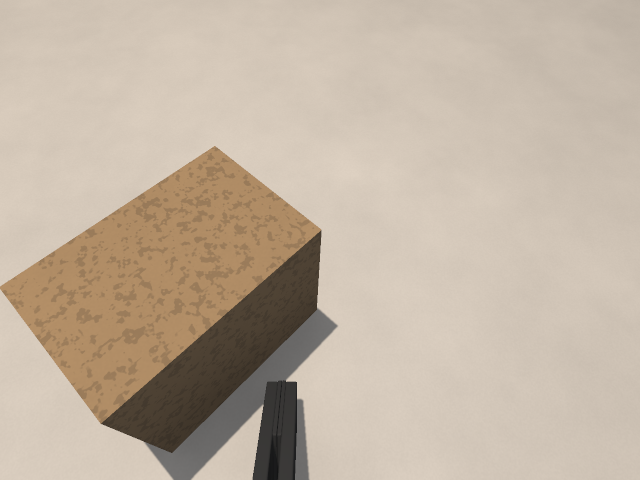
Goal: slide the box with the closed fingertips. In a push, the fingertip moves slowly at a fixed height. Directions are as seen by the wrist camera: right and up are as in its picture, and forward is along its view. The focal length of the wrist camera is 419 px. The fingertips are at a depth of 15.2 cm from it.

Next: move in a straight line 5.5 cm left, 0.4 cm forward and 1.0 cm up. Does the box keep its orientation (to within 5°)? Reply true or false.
false

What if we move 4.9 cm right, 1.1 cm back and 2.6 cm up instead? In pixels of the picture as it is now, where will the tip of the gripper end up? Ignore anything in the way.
(424, 339)

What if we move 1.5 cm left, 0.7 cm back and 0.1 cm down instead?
(238, 414)
